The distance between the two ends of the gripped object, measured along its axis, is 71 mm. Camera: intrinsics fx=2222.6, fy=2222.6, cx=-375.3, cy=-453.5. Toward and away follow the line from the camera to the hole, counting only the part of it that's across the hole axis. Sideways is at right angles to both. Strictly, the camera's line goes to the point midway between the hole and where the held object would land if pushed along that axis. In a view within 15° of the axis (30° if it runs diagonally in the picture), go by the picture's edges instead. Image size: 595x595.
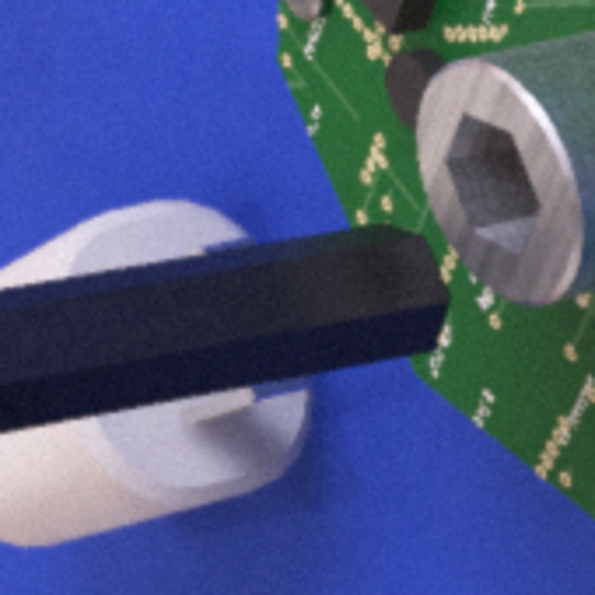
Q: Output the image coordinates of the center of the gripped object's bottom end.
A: x=416, y=284
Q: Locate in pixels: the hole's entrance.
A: x=491, y=182
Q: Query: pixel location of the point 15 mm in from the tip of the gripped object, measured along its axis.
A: x=225, y=319
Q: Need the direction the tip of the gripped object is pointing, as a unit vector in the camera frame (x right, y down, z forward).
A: [0.96, -0.06, 0.28]
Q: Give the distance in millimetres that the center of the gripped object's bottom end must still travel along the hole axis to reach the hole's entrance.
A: 0.4 mm
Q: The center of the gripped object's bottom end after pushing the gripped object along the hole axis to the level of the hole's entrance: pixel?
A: x=420, y=283
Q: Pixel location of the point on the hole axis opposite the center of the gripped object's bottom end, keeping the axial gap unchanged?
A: x=486, y=183
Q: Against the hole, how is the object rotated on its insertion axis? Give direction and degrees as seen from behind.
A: Anticlockwise 7.7°
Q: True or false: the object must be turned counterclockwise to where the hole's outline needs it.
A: False
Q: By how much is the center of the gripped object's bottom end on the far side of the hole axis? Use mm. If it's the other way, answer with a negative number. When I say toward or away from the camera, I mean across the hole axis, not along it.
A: 11.8
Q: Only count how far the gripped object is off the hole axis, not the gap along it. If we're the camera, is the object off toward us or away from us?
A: away from us
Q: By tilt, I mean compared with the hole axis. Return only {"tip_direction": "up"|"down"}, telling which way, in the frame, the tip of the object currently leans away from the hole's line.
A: {"tip_direction": "down"}
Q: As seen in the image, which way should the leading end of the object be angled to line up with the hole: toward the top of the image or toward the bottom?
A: top
